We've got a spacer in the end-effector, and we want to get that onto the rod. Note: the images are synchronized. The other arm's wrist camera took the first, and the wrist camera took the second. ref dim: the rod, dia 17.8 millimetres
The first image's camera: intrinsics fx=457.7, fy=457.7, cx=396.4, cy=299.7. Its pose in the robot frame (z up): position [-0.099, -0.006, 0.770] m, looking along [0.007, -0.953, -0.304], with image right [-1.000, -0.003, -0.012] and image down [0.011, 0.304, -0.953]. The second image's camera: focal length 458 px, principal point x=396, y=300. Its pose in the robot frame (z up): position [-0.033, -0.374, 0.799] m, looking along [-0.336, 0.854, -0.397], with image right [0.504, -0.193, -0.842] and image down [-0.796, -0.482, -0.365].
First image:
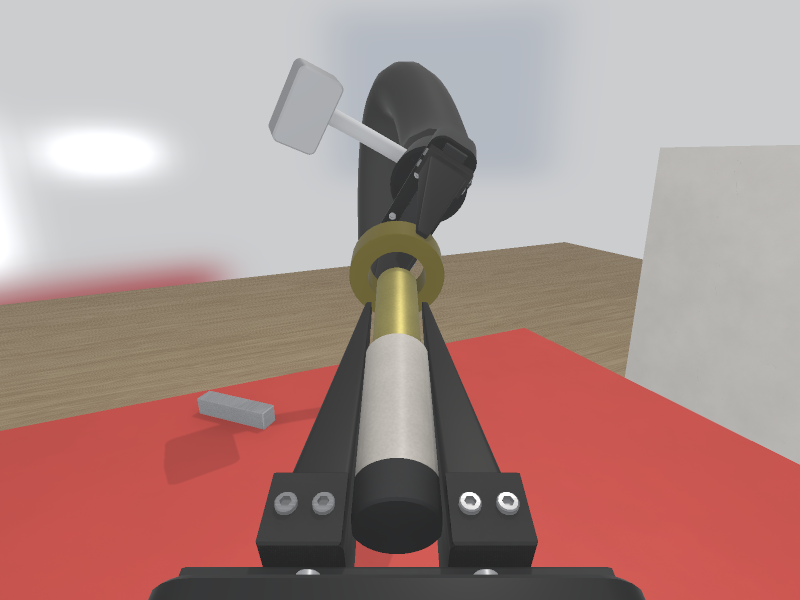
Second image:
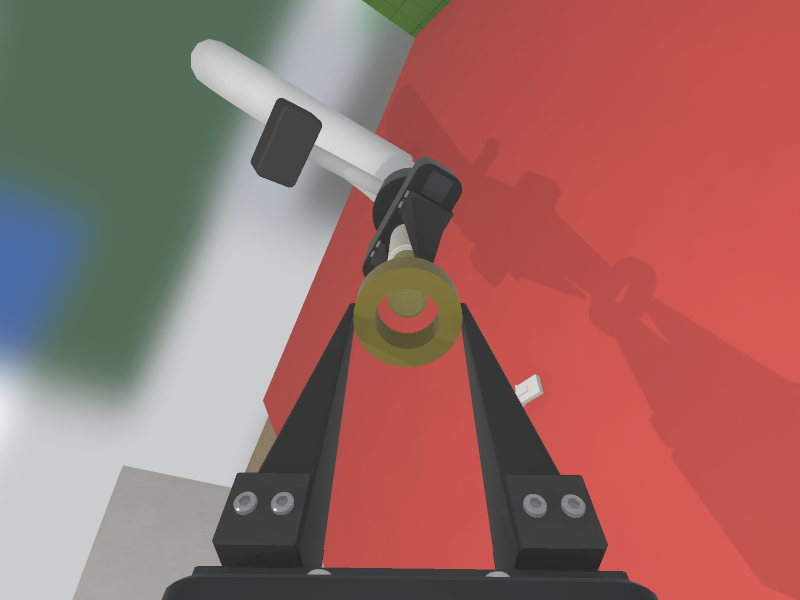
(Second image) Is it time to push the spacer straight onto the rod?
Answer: Yes. It's lined up and straight, so push it straight on.
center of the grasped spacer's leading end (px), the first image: x=396, y=277
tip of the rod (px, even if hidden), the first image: x=396, y=283
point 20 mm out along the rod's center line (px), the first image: x=396, y=262
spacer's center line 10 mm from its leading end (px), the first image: x=396, y=267
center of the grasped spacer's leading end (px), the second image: x=407, y=305
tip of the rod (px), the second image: x=407, y=301
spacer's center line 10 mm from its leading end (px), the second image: x=407, y=315
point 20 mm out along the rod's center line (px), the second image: x=407, y=320
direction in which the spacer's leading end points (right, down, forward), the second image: [0.02, -0.38, 0.93]
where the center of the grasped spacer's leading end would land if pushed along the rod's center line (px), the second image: x=407, y=301
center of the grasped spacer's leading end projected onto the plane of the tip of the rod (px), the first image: x=396, y=283
